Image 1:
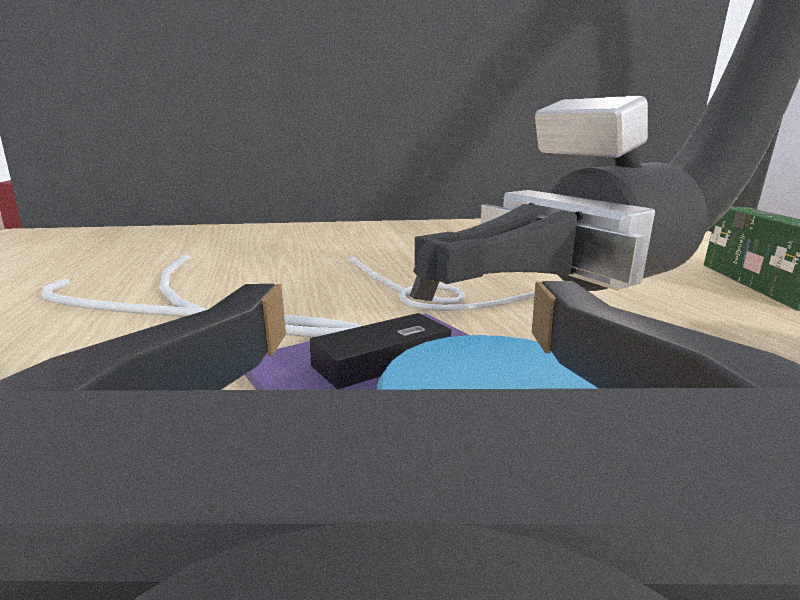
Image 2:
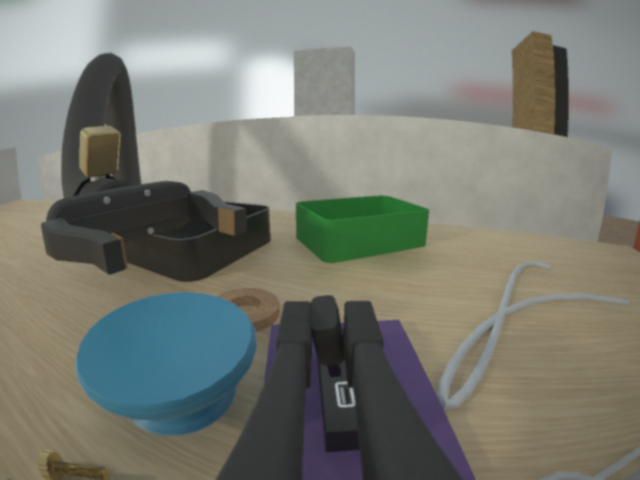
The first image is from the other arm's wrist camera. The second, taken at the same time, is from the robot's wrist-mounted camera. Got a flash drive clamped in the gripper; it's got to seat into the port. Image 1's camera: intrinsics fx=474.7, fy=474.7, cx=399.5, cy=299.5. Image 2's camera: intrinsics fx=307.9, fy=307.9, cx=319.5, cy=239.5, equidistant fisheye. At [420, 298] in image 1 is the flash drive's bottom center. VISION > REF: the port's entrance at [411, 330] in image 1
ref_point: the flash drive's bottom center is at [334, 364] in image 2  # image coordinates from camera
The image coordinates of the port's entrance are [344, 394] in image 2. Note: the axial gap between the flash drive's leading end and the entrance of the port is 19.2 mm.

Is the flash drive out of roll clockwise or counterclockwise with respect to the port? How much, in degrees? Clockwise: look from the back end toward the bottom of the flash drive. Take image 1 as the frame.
clockwise, 3°
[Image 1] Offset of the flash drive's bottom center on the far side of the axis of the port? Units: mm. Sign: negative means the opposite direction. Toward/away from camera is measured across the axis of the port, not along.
-3.0
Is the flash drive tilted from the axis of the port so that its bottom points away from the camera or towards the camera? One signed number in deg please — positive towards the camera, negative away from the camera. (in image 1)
1
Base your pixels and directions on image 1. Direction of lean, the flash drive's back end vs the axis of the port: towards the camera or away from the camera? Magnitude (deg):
away, 1°
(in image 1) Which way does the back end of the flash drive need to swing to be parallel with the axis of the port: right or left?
left
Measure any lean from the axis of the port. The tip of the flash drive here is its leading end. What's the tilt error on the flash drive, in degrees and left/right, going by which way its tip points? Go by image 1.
17° left
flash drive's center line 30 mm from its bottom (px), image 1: [441, 243]
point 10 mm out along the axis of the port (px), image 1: [412, 312]
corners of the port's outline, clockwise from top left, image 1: [398, 331], [418, 326], [423, 329], [404, 334]
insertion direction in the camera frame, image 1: [-0.02, 0.94, 0.33]
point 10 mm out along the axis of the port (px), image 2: [346, 377]
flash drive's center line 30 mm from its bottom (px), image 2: [323, 311]
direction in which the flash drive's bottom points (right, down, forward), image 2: [0.15, 0.82, 0.55]
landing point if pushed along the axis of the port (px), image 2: [333, 397]
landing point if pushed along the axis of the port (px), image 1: [419, 333]
